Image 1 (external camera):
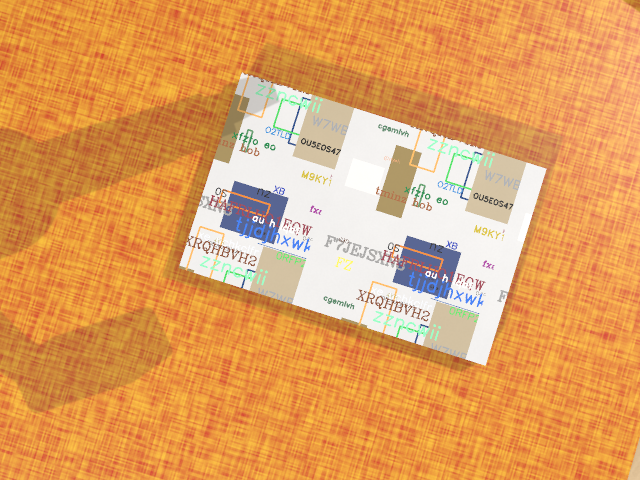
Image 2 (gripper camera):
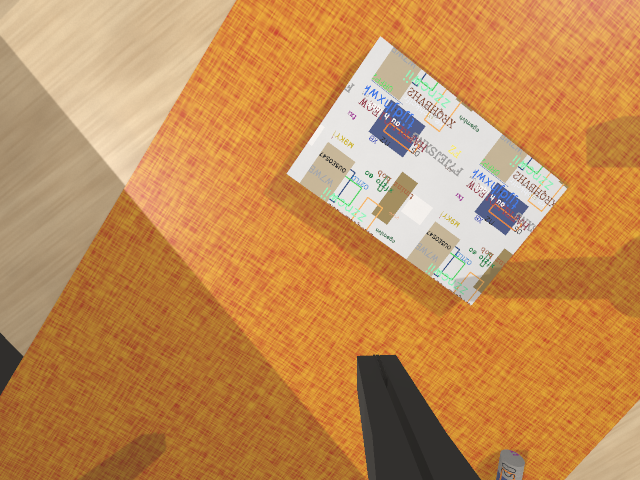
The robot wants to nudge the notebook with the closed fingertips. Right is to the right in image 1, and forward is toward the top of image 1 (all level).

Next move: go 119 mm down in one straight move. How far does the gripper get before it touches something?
About 103 mm
